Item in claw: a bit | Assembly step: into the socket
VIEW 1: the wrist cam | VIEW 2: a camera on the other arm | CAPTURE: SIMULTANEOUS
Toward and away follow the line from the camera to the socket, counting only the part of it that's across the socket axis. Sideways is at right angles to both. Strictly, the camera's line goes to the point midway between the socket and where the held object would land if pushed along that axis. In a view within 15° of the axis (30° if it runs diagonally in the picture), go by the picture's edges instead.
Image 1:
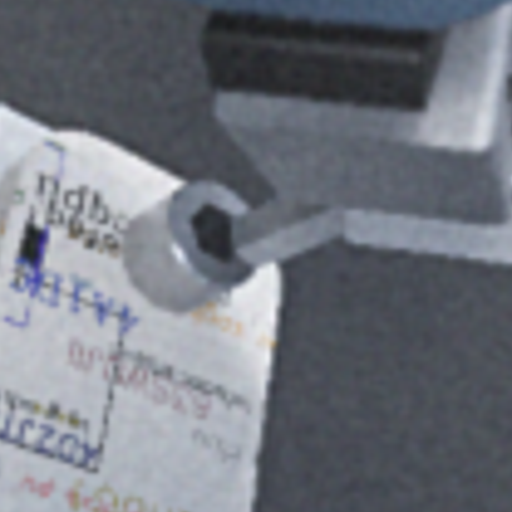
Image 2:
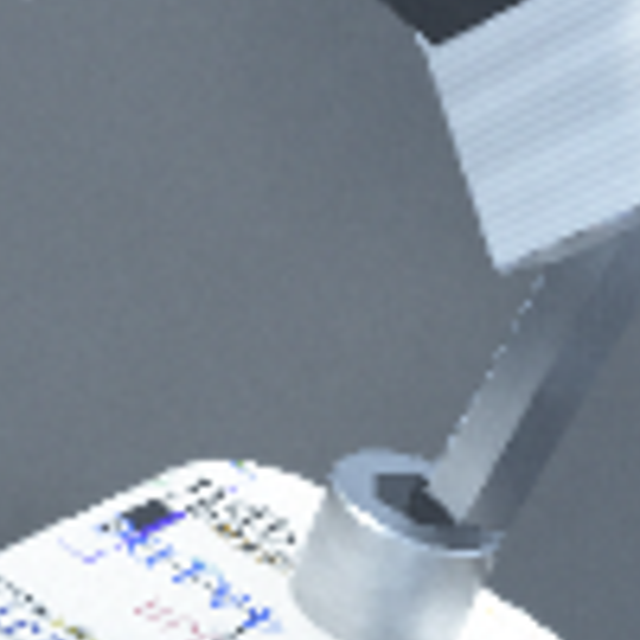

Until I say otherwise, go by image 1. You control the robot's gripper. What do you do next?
Swing the bit's rear end 4° toward the top of the picture and 4° to the near side, pivoting on its tip. Roll it 11° counterclockwise, as seen from its rear end. Move the bit 3.3 mm toward the top of the picture and 2.9 mm to the near side. Then guide it straight in.

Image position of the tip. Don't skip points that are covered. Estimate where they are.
(249, 240)

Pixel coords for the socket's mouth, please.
(217, 233)

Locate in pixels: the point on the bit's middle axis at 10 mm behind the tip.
(298, 219)

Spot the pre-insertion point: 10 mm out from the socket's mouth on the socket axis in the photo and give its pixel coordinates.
(259, 208)

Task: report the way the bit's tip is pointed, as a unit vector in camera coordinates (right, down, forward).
[-0.76, 0.24, 0.61]

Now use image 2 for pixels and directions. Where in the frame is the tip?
(467, 504)

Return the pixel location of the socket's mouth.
(420, 499)

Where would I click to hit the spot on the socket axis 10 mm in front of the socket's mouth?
(459, 406)

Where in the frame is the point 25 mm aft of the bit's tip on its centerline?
(597, 275)

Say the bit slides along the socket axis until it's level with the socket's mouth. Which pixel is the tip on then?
(459, 523)

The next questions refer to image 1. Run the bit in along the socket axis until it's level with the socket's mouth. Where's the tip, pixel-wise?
(241, 245)
